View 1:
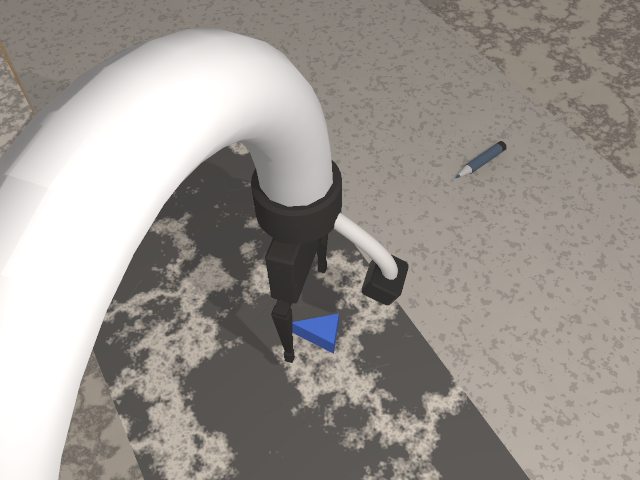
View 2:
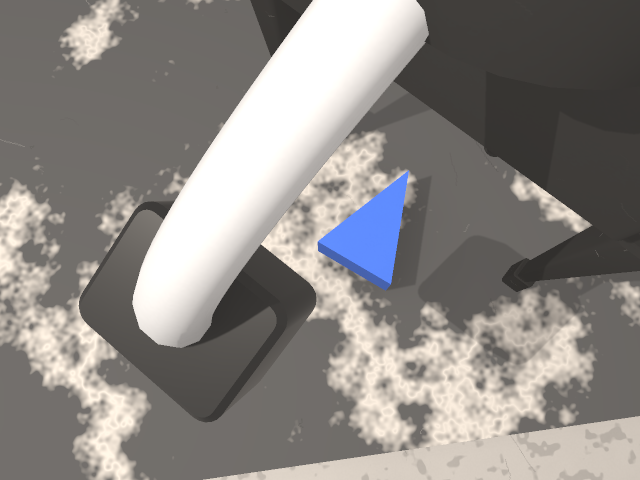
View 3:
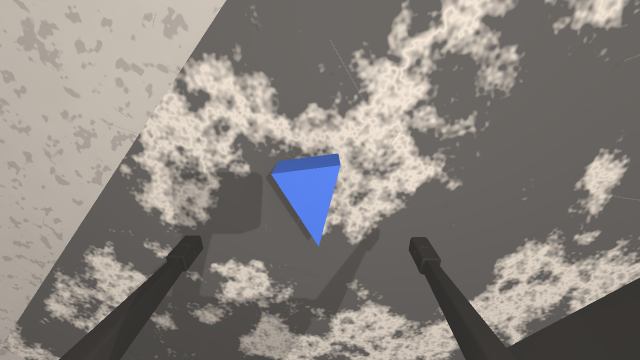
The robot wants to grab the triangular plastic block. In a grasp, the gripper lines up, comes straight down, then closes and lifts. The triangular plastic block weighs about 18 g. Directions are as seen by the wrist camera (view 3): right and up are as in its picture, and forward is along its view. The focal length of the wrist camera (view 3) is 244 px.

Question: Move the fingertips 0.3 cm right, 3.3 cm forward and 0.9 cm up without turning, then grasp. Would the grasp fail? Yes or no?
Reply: No

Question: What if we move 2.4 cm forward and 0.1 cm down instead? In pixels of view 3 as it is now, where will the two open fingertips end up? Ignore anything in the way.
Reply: (221, 233) and (394, 234)

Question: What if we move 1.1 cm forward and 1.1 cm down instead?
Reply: (211, 257) and (401, 259)

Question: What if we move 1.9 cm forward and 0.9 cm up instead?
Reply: (218, 217) and (396, 218)

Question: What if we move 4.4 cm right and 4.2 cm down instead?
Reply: (291, 327) and (499, 330)
